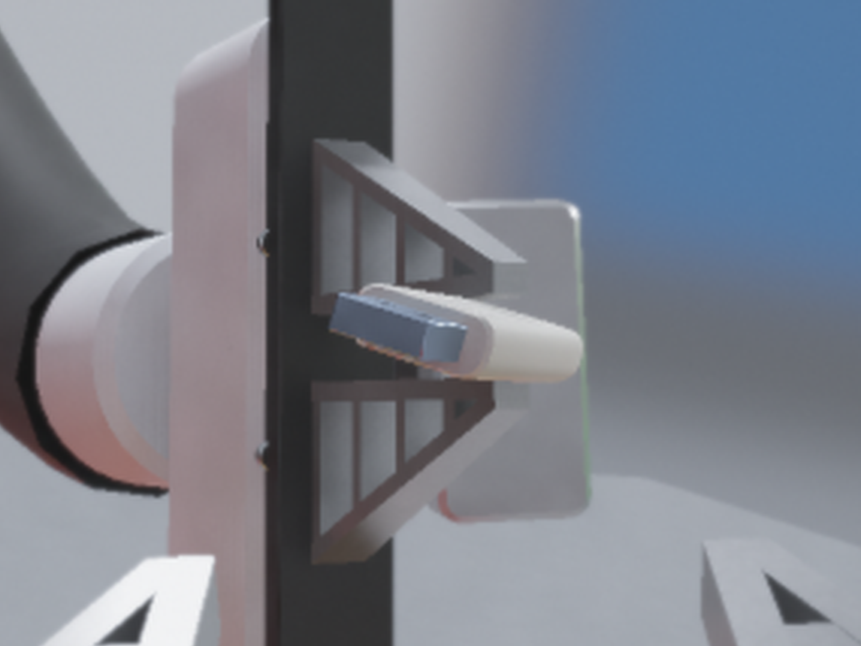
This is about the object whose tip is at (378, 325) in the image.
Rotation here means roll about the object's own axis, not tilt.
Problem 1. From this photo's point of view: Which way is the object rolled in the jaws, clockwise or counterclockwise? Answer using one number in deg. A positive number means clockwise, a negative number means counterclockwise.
+18
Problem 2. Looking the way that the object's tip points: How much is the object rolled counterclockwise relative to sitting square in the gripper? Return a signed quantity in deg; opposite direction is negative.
+18
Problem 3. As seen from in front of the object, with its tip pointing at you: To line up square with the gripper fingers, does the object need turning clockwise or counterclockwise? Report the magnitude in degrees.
18 degrees counterclockwise
